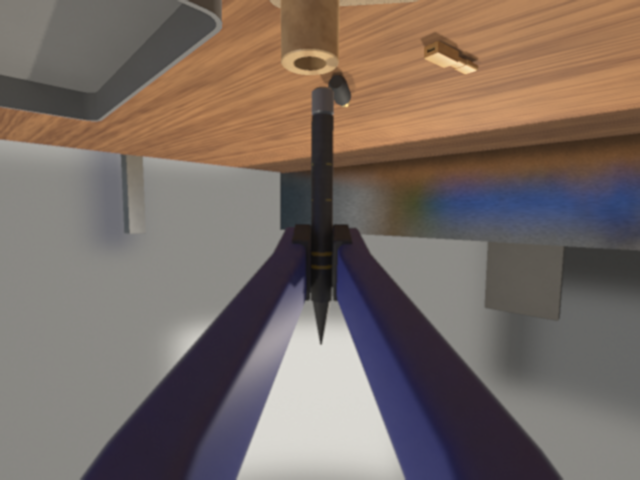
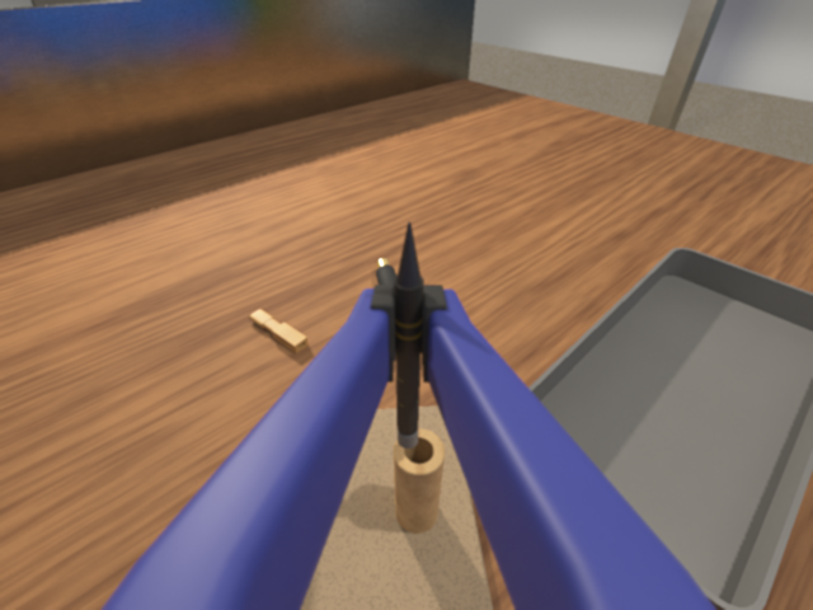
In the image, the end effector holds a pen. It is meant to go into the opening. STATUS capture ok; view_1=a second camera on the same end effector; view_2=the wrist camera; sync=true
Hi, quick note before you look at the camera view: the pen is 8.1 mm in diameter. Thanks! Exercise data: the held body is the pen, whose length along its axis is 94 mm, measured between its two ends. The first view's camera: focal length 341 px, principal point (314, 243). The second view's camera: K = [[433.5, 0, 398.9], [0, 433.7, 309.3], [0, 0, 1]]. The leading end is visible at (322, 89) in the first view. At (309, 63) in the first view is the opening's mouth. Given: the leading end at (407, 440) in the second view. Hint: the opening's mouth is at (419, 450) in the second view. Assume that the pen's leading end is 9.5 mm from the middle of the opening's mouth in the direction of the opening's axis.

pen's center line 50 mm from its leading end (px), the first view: (321, 230)
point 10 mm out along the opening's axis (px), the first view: (309, 92)
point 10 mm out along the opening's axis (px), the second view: (419, 436)
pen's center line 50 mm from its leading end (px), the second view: (408, 349)
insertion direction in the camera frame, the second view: [0.01, 0.76, 0.65]
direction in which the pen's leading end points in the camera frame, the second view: [0.01, 0.76, 0.65]
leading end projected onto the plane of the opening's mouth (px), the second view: (407, 454)
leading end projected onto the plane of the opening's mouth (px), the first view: (322, 61)

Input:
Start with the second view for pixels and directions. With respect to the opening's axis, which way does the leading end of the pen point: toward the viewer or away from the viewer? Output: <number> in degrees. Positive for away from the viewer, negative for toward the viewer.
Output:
0

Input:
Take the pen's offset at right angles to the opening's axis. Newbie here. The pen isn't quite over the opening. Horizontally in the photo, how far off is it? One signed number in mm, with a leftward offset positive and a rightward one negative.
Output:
+5 mm

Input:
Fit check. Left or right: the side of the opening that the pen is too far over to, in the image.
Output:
Left

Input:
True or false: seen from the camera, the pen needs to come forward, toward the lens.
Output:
False

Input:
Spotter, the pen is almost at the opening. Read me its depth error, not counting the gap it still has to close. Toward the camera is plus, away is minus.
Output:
+2 mm

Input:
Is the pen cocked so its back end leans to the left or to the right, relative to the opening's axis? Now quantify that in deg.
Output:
0°
